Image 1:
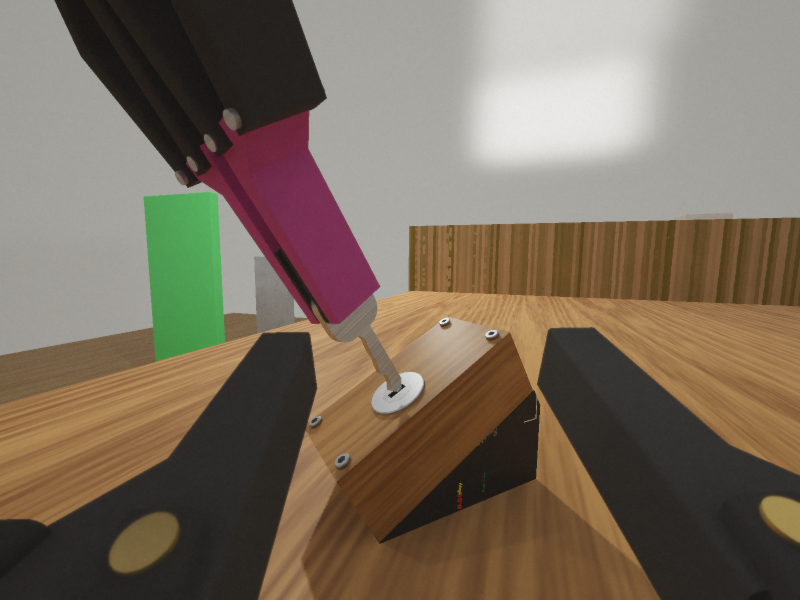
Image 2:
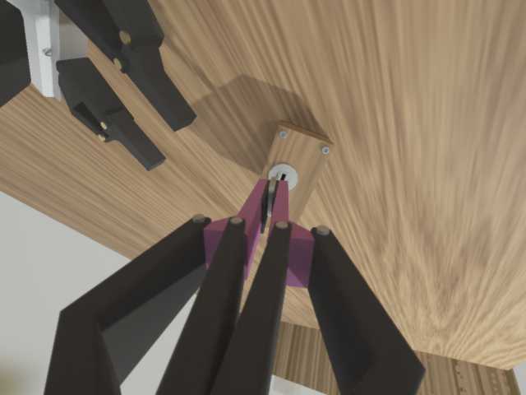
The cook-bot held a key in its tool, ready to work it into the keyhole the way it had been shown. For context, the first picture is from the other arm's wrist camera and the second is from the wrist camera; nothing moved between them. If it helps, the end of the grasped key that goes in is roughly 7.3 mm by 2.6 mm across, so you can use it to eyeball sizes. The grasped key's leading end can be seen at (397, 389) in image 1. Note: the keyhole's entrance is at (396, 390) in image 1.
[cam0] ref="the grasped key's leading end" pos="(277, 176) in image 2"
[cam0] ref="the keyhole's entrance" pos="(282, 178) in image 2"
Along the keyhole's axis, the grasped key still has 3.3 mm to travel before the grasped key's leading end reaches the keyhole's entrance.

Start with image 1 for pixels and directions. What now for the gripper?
Twist the key 17° clockwise, as seen from its back end. Move the key 0.5 mm left and 4.6 mm to the far side. Then guide it straight in.
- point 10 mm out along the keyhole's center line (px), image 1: (386, 372)
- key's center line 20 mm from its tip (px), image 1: (374, 352)
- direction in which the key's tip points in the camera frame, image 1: [0.44, 0.82, 0.37]
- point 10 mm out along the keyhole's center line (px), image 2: (282, 182)
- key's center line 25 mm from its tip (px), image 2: (275, 187)
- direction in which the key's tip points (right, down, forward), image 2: [0.13, -0.38, 0.92]
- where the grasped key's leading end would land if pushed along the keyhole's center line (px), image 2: (277, 175)
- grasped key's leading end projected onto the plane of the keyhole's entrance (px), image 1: (400, 395)
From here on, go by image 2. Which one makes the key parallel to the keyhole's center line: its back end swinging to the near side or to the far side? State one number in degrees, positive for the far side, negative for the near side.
2
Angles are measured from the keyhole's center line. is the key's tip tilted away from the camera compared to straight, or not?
yes
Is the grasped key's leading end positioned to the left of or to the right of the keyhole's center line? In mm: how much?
4.4 mm left
